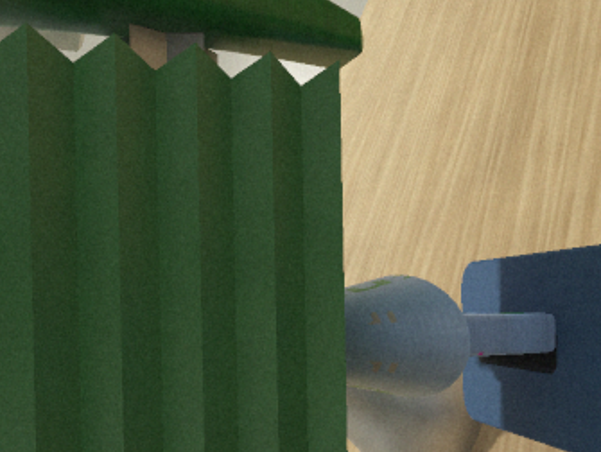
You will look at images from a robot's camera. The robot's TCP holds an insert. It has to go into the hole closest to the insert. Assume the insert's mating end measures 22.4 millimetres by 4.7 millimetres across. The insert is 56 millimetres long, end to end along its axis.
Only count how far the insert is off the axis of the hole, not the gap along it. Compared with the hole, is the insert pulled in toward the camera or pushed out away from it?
Pulled in
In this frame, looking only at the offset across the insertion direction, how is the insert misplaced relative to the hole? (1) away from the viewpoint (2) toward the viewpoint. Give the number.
2
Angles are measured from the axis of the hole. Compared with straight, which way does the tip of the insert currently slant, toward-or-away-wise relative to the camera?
Away from the camera
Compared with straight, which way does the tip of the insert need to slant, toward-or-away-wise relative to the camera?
Toward the camera
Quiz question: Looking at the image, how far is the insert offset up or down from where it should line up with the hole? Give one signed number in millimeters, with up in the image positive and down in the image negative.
+1.9 mm
